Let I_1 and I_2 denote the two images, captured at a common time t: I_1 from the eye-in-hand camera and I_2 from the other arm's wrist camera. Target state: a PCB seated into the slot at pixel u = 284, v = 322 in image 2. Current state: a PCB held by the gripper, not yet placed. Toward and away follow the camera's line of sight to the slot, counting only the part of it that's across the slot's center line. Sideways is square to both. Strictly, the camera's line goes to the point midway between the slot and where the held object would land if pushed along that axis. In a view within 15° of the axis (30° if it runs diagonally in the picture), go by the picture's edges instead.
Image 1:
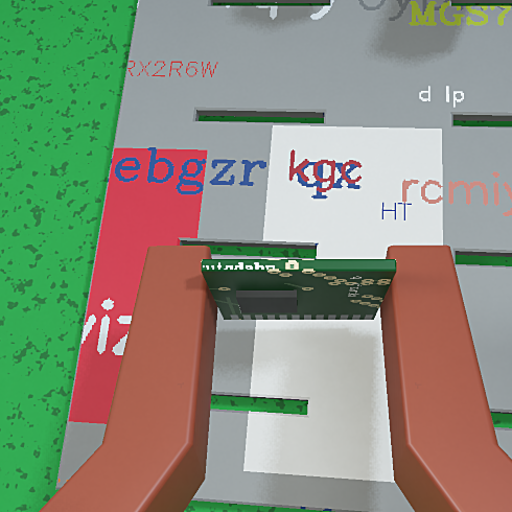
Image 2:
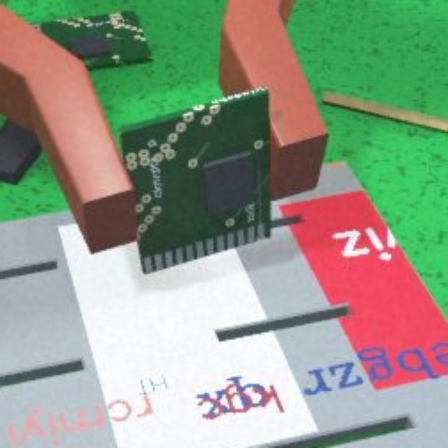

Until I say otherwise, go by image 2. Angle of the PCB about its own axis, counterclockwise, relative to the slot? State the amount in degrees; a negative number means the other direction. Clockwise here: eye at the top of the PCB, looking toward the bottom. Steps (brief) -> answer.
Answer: Across its bottom, its midline runs from x=143, y=273 to x=269, y=235
Matched to the slot, that would run from x=141, y=270 to x=271, y=238
So it's rolled about 4° counterclockwise
Final answer: 4
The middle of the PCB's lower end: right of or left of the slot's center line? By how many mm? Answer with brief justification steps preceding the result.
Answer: Bottom at x=206, y=254, slot at x=284, y=322
Gap along the axis ≈ 7.6 mm
Pushed straight in, it lands at x=206, y=284
Its miss has a component of 79.6 px left
Scale that way ≈ 5.3 px/mm
Offset = 79.6 / 5.3 = 15.0 mm
Final answer: Left, 15.0 mm
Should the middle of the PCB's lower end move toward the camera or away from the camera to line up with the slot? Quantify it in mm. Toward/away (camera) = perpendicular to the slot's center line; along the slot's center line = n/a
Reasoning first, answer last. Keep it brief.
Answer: Image 2: bottom at x=206, y=254, slot at x=284, y=322
Image 1: bottom at x=298, y=315, slot at x=246, y=248
Let g be the gap along the axis, d the offset away from image 2's camera, and s the offset to the right in image 2
s ≈ -15.0 mm
In image 2 it looks 11.3 mm out along the axis: 0.71 g + 0.7 d + 0.04 s = 11.3
In image 1 it looks -13.8 mm out along the axis: 0.33 g - 0.63 d + 0.7 s = -13.8
Solving: g = 7.6 mm, d = 9.2 mm
Final answer: Toward, 9.2 mm
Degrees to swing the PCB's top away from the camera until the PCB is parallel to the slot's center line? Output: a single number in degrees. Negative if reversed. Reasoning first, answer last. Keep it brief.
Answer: If it were straight, the PCB would be seen about 49° from end-on
It's seen about 48° from end-on
Its top leans 49 - 48 = 1° toward the camera, so its bottom points away from the camera
Final answer: 1
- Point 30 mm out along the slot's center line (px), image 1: x=218, y=186
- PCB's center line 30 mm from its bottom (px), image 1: x=298, y=265
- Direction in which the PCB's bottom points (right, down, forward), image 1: [0.02, 0.35, 0.94]
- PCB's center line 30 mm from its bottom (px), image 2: x=194, y=111
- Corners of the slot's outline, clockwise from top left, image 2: x=215, y=331, x=348, y=304, x=353, y=313, x=219, y=340
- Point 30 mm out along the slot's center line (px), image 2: x=298, y=187
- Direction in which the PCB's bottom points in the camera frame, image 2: [0.09, 0.60, 0.79]
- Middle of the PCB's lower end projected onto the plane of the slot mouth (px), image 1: x=301, y=324
